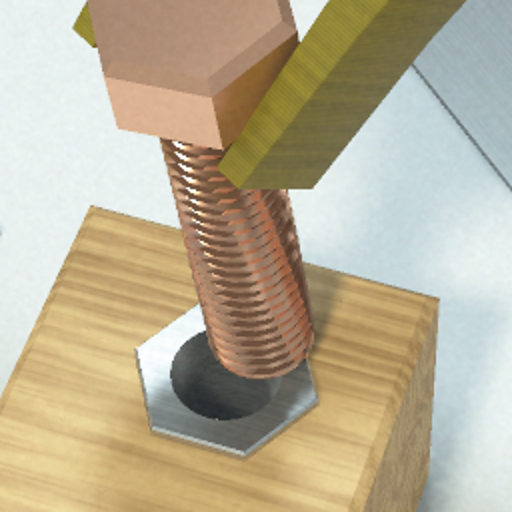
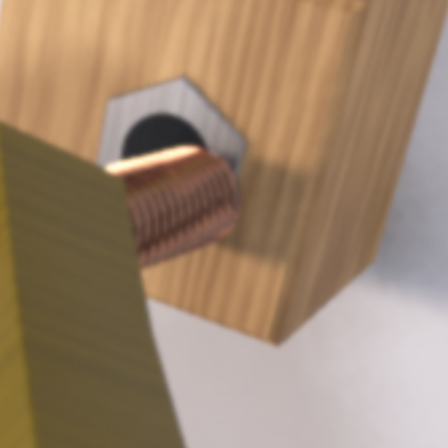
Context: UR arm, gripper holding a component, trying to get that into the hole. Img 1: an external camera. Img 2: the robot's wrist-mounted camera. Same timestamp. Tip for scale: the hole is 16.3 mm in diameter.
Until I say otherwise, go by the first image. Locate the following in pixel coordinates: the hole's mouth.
(225, 372)
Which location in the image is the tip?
(262, 336)
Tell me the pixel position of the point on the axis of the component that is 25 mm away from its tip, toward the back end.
(241, 241)
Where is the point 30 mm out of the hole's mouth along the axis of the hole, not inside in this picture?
(221, 252)
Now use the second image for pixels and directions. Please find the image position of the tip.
(197, 197)
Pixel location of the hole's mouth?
(164, 163)
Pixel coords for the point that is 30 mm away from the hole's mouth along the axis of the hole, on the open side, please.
(73, 210)
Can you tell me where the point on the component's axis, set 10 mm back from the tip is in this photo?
(168, 205)
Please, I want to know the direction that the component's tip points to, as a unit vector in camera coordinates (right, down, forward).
[0.57, -0.26, 0.78]
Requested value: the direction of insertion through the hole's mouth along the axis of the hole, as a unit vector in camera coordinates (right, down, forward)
[0.53, -0.37, 0.76]
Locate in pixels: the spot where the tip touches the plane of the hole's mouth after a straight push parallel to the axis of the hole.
(200, 195)
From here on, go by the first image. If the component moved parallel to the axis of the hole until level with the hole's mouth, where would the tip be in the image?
(262, 340)
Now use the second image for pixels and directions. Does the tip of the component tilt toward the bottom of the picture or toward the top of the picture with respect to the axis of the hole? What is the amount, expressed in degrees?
6 degrees down
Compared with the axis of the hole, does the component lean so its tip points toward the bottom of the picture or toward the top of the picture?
Down
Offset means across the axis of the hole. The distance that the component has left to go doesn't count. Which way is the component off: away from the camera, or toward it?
toward
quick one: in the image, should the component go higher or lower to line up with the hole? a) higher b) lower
a
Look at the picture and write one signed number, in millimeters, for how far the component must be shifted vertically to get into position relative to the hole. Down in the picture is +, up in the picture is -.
-7.3 mm
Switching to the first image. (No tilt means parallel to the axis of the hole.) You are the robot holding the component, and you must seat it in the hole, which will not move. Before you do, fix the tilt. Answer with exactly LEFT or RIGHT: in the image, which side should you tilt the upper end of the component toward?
RIGHT
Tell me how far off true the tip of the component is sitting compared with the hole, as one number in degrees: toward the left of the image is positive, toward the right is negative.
-6°
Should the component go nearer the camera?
Yes
